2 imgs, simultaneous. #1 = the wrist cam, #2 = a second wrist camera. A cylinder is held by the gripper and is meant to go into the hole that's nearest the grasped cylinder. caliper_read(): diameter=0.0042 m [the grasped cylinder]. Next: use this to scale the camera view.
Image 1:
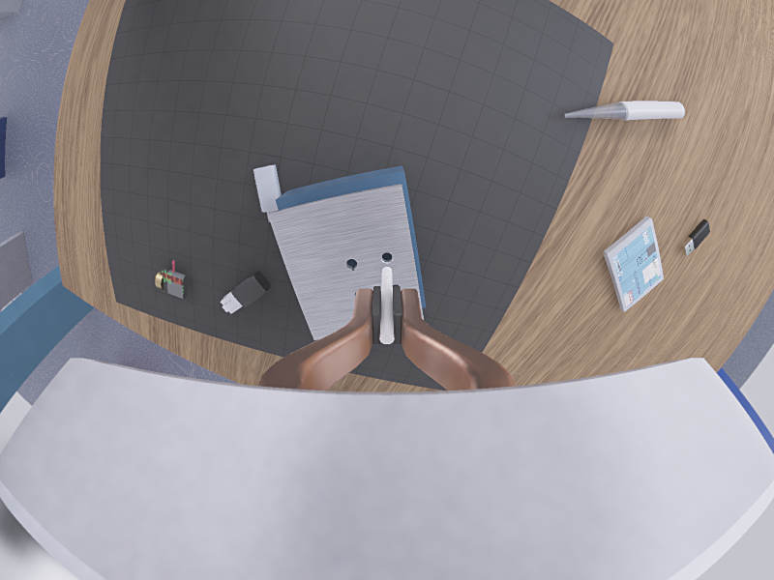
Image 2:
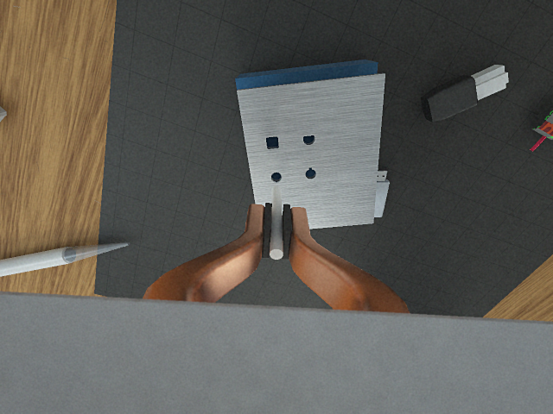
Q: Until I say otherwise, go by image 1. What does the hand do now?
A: It's lined up and straight, so guide it straight in.

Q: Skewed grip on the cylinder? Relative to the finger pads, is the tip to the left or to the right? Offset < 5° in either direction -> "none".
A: none
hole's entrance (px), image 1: (386, 257)
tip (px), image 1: (386, 271)
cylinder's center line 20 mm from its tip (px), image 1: (386, 296)
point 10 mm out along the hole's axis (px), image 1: (386, 267)
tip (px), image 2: (276, 190)
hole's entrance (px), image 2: (276, 177)
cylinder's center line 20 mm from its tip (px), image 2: (276, 213)
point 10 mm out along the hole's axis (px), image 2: (276, 186)
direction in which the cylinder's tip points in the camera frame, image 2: [0.00, -0.51, 0.86]
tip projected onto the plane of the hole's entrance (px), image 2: (276, 177)
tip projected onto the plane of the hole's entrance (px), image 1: (386, 257)
